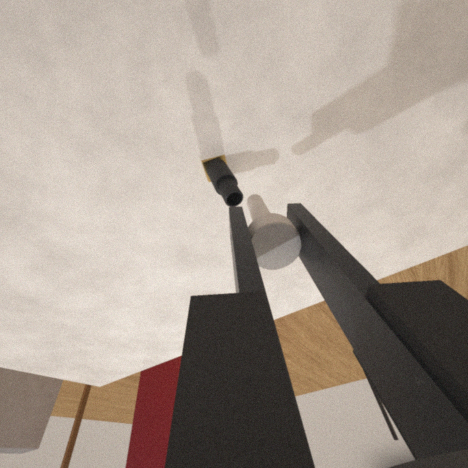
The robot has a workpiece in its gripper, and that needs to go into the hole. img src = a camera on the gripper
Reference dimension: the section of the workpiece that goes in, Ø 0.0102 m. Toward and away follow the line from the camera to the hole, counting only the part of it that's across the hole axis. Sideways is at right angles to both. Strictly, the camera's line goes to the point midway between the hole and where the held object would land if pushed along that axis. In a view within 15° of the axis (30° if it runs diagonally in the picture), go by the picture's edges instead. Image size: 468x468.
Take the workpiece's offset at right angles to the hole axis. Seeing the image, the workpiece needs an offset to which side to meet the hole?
The left
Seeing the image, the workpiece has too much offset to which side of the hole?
The right
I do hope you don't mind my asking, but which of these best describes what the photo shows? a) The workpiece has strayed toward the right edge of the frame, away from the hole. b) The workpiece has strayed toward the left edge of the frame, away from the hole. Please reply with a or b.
a
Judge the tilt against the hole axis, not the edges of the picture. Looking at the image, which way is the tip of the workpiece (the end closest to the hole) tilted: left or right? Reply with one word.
right
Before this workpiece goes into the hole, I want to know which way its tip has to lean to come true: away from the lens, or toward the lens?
Toward the lens
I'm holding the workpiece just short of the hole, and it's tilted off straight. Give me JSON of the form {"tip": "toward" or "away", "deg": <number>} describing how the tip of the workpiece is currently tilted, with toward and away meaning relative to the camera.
{"tip": "away", "deg": 21.0}
